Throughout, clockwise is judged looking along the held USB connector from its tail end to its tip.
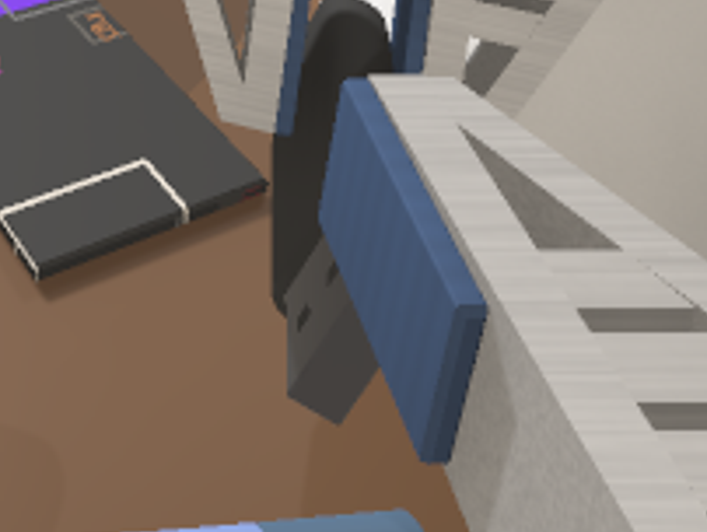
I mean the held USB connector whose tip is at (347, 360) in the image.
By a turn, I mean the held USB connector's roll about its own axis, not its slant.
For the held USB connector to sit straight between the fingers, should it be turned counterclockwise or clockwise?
clockwise
